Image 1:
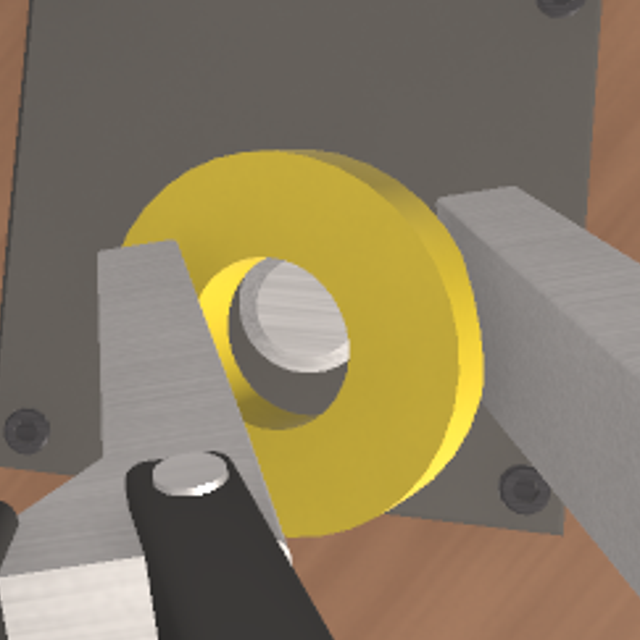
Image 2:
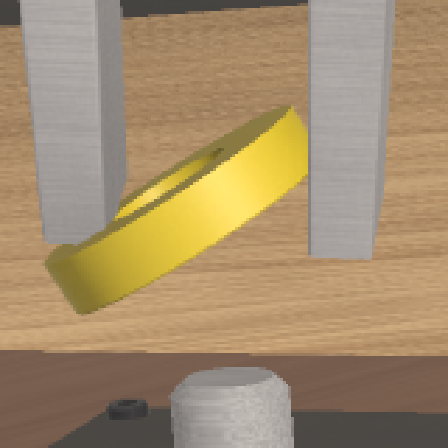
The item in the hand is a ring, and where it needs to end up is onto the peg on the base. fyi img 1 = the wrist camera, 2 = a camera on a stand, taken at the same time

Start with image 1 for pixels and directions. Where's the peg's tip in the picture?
[307, 306]
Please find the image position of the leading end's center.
[301, 332]
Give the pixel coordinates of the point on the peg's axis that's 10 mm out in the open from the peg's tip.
[312, 310]
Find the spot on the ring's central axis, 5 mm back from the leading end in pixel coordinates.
[280, 339]
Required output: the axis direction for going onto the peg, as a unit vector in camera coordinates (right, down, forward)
[0.15, 0.06, 0.99]
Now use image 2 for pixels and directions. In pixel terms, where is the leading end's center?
[200, 234]
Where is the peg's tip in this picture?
[228, 377]
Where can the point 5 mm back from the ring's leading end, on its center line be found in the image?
[179, 202]
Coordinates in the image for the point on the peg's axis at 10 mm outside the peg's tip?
[222, 304]
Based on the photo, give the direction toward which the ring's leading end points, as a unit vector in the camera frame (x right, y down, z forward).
[0.53, 0.83, 0.19]
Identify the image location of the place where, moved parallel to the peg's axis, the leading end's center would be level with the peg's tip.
[212, 380]
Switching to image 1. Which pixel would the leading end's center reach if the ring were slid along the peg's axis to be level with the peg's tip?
[293, 322]
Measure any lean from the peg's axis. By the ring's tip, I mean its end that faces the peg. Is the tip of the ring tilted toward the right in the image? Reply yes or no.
yes
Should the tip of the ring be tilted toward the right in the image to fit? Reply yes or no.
no
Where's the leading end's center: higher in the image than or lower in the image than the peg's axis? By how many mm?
1.9 mm lower
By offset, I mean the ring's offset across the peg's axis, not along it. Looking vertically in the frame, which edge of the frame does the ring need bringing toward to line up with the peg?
The top edge
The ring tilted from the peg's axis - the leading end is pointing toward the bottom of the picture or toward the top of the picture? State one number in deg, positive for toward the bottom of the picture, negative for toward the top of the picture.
-4.8
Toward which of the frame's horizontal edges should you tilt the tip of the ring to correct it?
Toward the bottom edge
